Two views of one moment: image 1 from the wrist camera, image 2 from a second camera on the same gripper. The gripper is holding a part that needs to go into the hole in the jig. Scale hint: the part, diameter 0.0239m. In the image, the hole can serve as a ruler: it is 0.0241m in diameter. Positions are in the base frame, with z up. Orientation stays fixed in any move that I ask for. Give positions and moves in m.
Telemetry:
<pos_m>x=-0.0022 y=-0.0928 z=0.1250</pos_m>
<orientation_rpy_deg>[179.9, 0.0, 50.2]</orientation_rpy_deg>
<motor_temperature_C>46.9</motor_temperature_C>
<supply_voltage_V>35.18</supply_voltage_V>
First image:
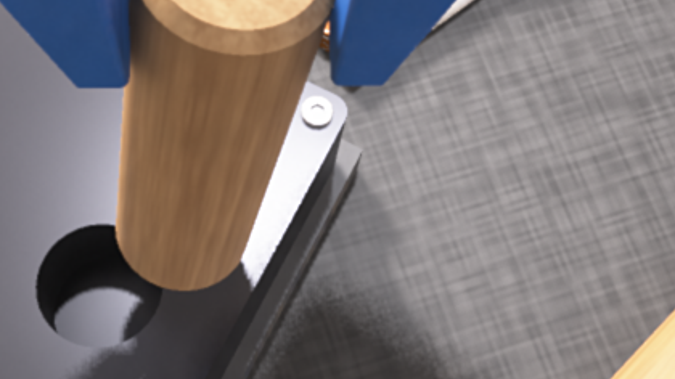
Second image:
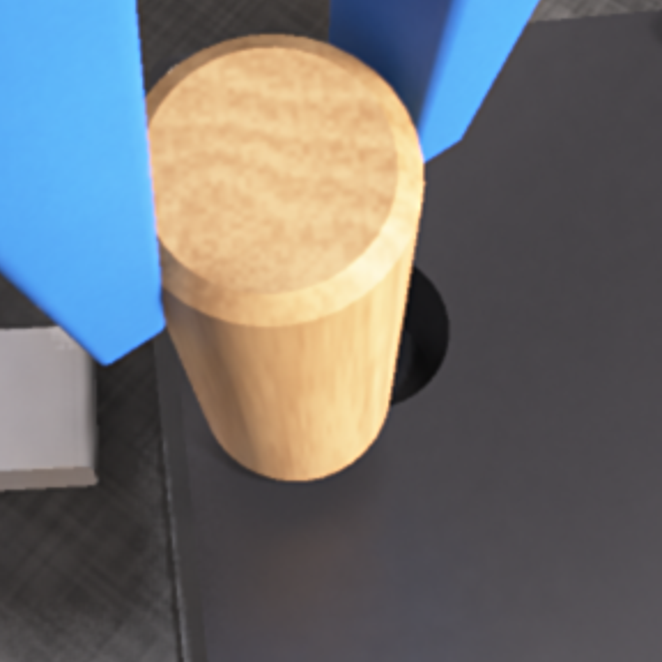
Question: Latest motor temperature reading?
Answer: 46.9 C
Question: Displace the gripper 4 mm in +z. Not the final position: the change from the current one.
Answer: x=0.0000 y=0.0000 z=0.0040
